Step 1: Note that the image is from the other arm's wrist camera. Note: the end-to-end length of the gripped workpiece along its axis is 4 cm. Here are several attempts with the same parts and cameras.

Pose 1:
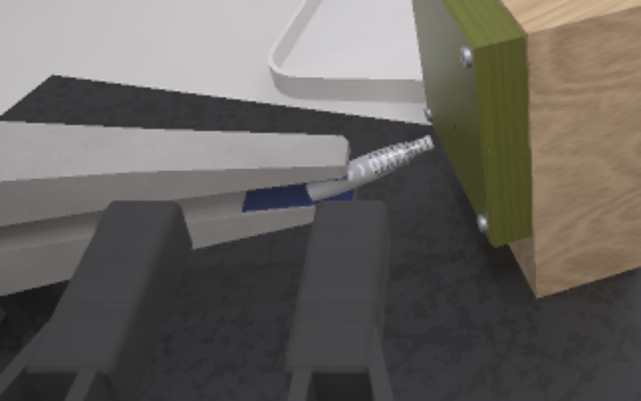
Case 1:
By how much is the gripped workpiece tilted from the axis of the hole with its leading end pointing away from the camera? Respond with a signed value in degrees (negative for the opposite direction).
-7
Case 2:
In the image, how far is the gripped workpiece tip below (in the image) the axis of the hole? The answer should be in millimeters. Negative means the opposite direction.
0.9
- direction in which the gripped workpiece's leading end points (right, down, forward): [0.92, -0.39, 0.05]

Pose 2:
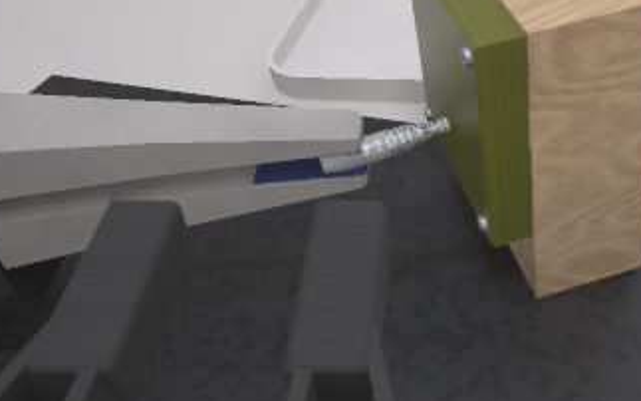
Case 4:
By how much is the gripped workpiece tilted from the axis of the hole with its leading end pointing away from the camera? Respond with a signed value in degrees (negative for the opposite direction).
3
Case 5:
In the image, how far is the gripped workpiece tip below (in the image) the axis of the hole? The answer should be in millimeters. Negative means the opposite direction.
-3.1
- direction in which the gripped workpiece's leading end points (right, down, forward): [0.93, -0.31, 0.21]

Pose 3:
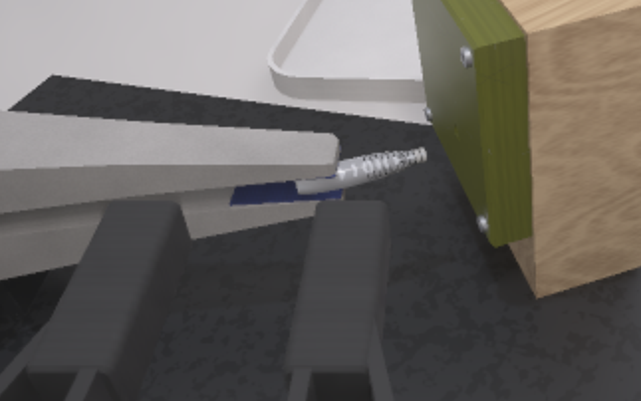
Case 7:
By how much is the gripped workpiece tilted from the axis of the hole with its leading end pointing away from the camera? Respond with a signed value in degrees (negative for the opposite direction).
3
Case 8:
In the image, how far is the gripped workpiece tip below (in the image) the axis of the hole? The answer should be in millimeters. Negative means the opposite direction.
4.2
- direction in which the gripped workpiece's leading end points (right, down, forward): [0.94, -0.24, 0.23]
